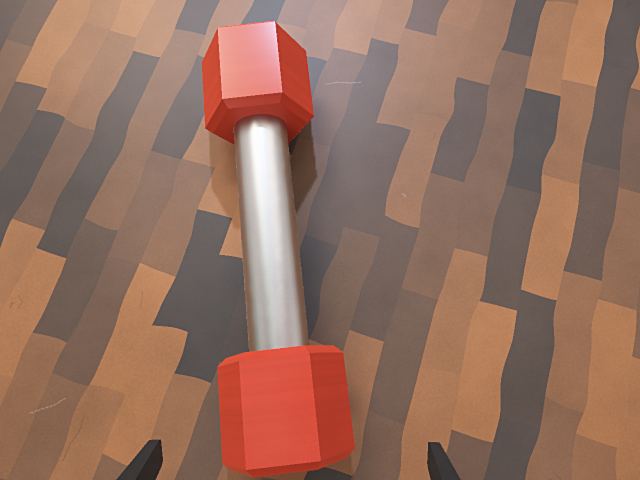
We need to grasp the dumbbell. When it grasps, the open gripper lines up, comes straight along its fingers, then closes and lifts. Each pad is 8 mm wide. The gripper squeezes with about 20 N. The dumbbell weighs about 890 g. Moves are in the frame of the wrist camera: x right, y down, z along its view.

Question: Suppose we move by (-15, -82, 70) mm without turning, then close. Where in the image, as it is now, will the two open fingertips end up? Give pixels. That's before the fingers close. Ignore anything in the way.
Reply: (180, 179) and (353, 178)

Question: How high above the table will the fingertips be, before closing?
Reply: 33 mm

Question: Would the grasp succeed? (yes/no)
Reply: no

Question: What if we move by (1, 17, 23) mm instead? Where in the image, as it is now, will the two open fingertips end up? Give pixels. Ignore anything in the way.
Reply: (187, 472) and (413, 474)

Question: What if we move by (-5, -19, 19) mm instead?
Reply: (167, 363) and (399, 364)

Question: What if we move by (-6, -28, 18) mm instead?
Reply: (162, 333) and (396, 334)

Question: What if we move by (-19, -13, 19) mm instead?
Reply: (122, 383) and (353, 384)

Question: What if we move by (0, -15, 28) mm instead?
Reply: (189, 369) and (408, 370)

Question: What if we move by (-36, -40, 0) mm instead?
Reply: (30, 302) and (293, 302)
